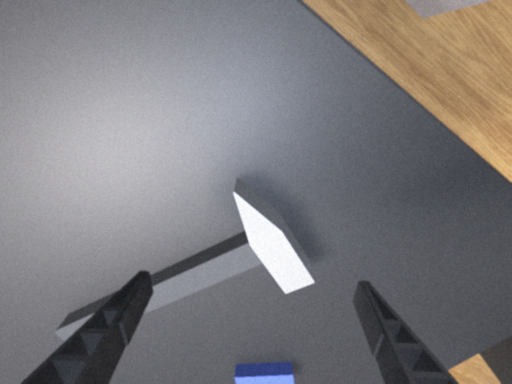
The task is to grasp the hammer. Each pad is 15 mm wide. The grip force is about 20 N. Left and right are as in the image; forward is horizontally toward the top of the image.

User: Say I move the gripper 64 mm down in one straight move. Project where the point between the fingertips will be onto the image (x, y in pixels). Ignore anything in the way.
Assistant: (256, 217)

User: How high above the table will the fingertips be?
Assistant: -7 mm

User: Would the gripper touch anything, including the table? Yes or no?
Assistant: Yes

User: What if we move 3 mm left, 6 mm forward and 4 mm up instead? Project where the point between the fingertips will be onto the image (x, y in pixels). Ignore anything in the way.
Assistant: (246, 284)

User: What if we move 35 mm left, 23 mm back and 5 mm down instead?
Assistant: (190, 307)

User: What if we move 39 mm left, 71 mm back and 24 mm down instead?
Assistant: (199, 330)

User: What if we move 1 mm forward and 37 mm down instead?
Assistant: (255, 239)
